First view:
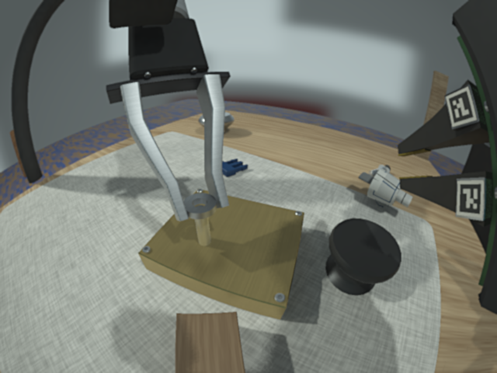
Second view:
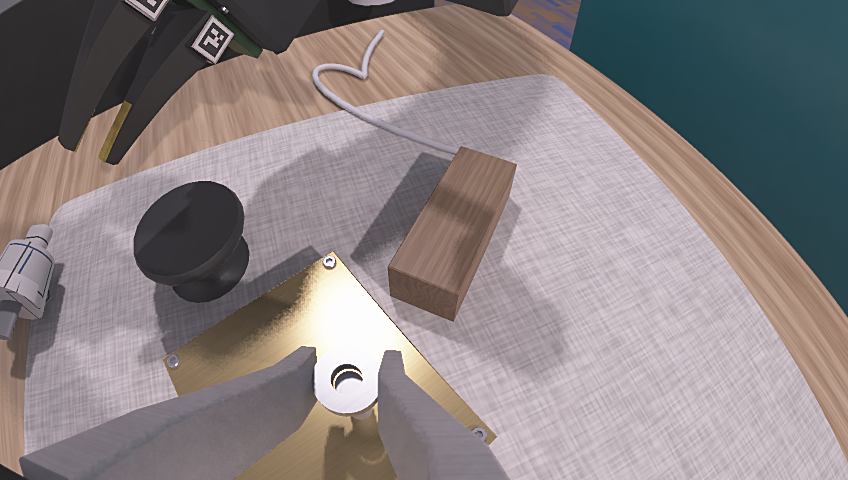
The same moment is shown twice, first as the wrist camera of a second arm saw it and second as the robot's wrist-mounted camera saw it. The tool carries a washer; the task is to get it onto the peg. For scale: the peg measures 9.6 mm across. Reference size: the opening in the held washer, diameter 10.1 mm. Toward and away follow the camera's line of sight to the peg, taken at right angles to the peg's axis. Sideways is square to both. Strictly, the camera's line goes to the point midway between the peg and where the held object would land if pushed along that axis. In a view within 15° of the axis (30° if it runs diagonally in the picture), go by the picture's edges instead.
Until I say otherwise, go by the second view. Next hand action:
It's lined up and straight, so guide it straight on.
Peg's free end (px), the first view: [200, 209]
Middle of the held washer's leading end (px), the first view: [200, 208]
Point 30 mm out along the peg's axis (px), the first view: [195, 169]
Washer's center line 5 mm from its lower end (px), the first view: [199, 202]
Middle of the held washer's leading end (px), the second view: [348, 383]
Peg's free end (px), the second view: [349, 384]
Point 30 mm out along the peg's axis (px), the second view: [333, 350]
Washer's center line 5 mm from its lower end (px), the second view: [346, 378]
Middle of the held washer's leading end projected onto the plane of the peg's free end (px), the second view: [349, 384]
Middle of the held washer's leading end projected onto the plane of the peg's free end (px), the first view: [200, 209]
